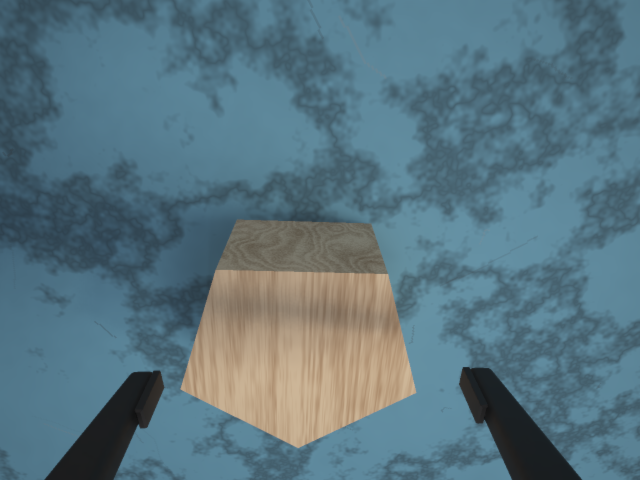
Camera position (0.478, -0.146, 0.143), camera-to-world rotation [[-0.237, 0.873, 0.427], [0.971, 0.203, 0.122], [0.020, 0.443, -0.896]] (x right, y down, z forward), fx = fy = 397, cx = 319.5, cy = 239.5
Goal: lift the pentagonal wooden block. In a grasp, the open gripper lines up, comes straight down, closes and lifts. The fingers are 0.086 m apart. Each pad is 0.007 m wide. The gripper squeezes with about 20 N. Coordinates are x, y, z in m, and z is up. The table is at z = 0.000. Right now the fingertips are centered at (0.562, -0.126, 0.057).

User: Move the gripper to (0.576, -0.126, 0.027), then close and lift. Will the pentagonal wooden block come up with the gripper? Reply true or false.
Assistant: true

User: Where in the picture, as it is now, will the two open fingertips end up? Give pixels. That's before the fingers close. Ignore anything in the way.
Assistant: (187, 343) and (417, 340)

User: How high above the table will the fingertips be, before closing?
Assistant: 0.027 m
